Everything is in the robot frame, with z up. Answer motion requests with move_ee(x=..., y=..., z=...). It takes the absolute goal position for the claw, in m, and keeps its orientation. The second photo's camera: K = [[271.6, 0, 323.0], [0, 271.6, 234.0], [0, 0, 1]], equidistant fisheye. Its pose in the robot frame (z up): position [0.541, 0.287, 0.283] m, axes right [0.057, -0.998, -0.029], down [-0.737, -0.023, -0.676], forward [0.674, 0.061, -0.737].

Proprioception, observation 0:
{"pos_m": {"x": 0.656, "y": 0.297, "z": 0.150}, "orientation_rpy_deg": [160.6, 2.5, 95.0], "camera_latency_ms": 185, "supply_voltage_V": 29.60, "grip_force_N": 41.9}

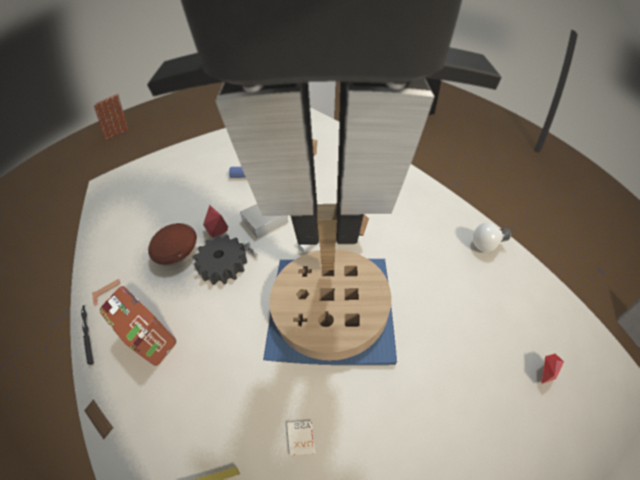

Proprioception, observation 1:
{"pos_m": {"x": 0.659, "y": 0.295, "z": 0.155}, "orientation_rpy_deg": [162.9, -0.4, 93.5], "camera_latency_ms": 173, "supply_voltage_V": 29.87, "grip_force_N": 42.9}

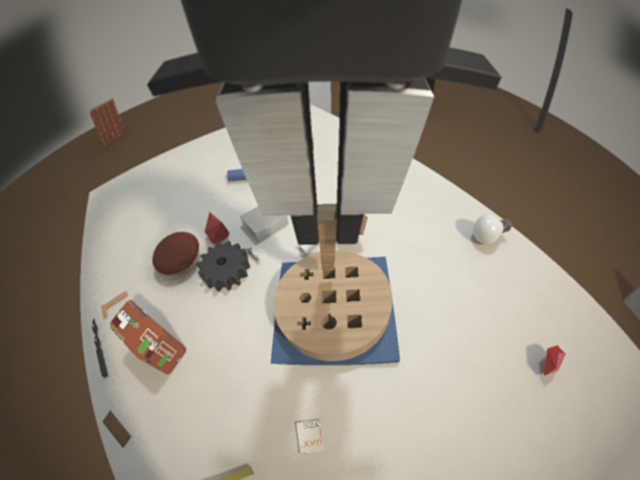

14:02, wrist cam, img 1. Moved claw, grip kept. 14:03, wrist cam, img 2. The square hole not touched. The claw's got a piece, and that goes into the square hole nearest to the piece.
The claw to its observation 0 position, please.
move_ee(x=0.656, y=0.297, z=0.150)
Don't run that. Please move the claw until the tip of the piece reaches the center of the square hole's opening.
move_ee(x=0.664, y=0.295, z=0.133)
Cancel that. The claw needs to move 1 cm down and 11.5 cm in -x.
move_ee(x=0.544, y=0.295, z=0.145)
